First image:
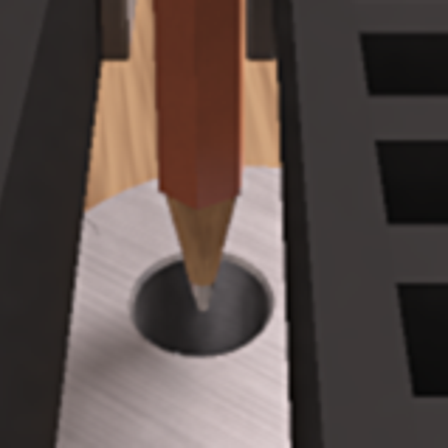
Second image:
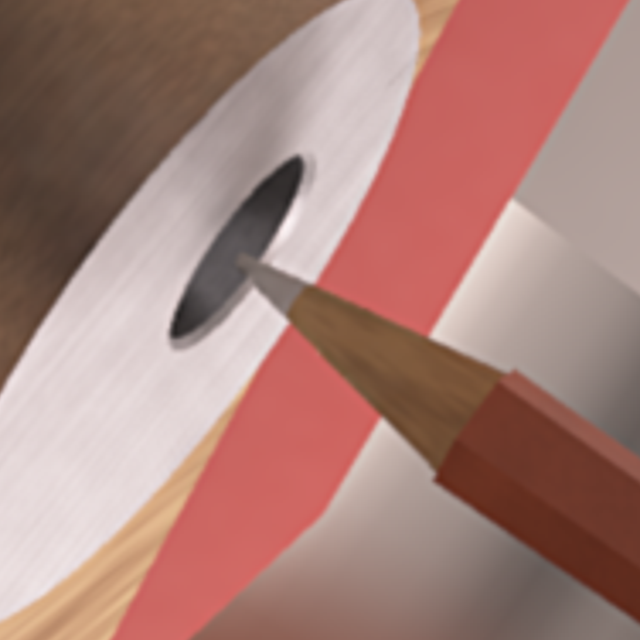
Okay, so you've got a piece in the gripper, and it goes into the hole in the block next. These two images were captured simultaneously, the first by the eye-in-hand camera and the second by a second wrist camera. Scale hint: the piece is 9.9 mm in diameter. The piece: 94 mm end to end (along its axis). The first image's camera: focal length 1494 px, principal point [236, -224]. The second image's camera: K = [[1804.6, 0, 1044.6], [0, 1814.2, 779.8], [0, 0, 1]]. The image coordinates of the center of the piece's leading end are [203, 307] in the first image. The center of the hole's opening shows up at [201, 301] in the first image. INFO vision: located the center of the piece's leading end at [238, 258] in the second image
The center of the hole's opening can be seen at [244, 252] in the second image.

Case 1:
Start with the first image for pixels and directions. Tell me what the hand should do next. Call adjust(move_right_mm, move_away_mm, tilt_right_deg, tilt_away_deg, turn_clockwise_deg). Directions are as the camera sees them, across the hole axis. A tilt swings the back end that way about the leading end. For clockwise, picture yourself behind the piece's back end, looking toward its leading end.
adjust(-0.2, 1.1, 0, 0, 0)
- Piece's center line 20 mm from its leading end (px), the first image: [201, 163]
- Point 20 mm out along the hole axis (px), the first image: [199, 157]
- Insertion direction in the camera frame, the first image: [0.00, 0.91, 0.42]
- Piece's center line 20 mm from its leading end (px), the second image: [498, 441]
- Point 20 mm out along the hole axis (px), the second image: [502, 434]
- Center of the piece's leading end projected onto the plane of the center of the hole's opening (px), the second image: [236, 257]
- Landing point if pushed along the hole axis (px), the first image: [203, 308]
